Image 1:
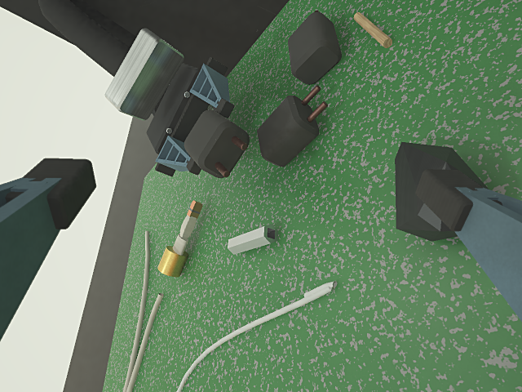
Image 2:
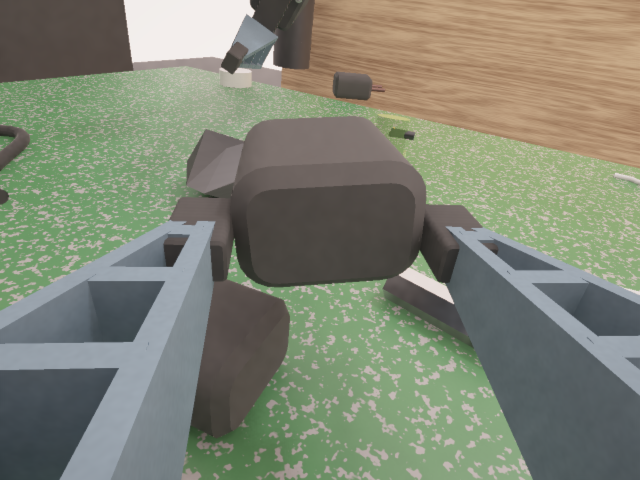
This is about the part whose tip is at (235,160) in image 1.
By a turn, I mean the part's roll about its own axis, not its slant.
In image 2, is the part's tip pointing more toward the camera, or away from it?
away

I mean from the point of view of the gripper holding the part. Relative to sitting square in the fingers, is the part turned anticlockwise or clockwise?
anticlockwise

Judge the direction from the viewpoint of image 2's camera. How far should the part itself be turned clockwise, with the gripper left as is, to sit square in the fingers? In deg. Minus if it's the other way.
+5
